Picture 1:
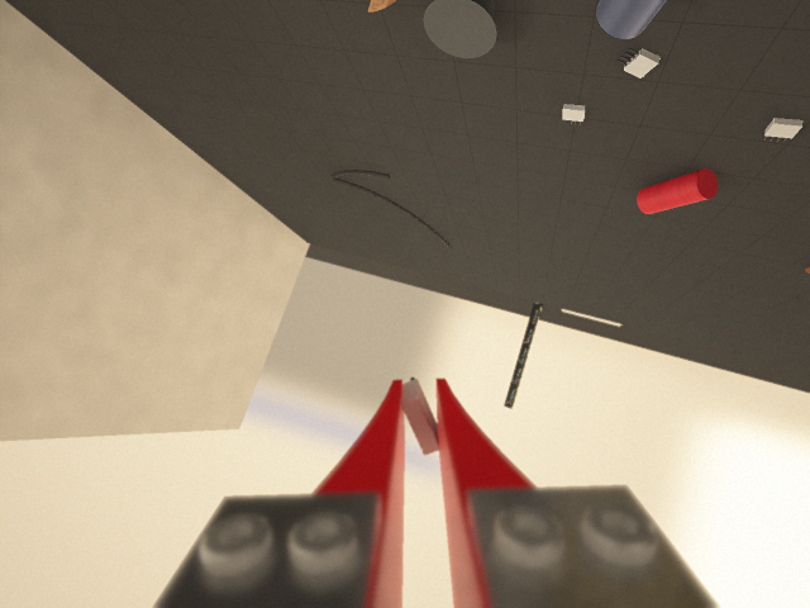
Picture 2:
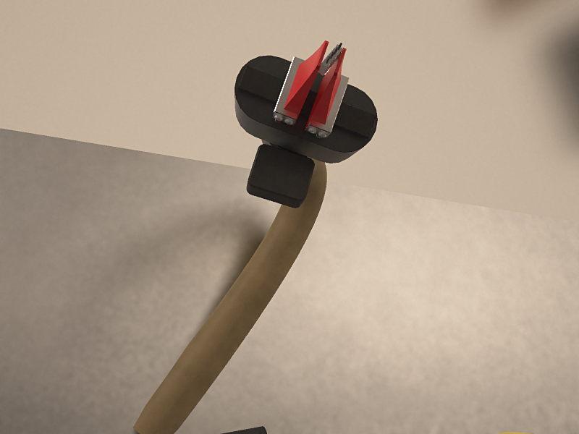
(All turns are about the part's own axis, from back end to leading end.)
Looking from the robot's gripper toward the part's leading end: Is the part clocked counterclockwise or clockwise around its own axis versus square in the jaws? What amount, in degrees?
Counterclockwise, 21°
